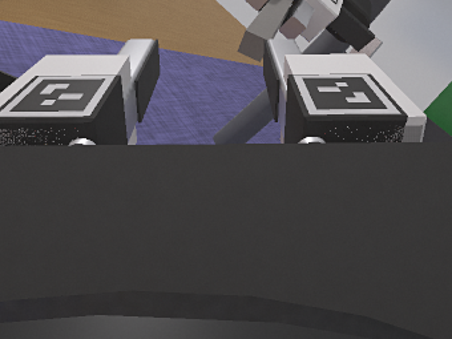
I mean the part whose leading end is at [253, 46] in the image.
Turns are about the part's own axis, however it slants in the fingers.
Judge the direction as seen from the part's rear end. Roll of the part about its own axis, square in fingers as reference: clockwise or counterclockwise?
clockwise
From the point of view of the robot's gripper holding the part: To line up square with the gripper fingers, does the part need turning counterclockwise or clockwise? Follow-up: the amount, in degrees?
19° counterclockwise
